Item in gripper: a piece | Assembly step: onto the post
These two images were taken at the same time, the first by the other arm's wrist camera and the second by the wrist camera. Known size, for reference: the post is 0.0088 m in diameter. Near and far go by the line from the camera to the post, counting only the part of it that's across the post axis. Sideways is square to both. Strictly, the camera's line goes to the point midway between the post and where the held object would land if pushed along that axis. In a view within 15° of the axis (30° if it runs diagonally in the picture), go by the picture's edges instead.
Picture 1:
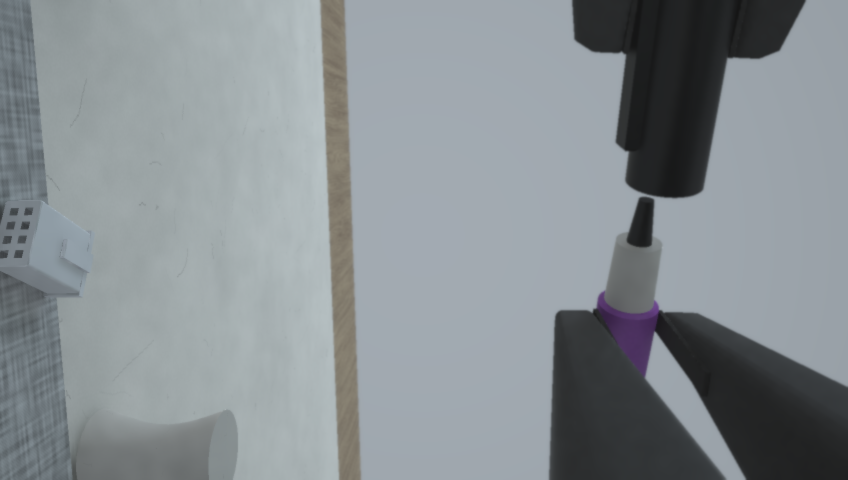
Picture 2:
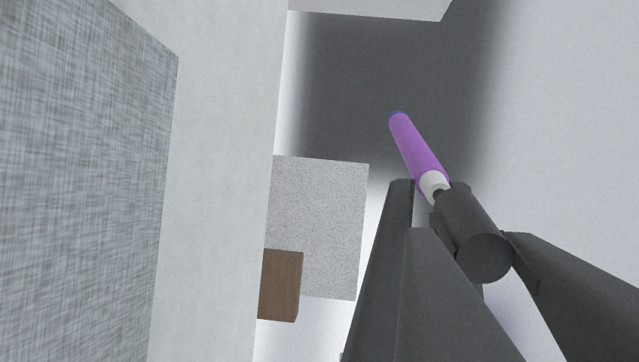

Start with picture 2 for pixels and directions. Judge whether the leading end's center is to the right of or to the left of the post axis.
Right

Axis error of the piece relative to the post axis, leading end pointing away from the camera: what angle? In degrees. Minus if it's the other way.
2
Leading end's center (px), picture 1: [663, 184]
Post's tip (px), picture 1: [646, 199]
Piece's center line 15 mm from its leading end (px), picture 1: [677, 96]
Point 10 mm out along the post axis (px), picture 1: [656, 143]
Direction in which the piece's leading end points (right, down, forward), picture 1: [0.01, 0.90, 0.43]
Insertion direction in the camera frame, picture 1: [-0.02, 0.89, 0.45]
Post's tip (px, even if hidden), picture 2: [444, 204]
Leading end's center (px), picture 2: [455, 207]
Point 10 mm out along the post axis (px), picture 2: [452, 217]
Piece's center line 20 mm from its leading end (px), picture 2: [471, 235]
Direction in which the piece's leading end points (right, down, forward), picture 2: [0.06, -0.29, 0.96]
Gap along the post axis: 3 mm
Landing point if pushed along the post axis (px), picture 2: [453, 204]
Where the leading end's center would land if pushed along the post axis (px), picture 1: [660, 199]

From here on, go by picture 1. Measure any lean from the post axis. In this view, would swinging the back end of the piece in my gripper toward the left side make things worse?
Yes

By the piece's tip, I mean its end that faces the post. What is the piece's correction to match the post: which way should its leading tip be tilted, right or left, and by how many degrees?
Left, 2 degrees
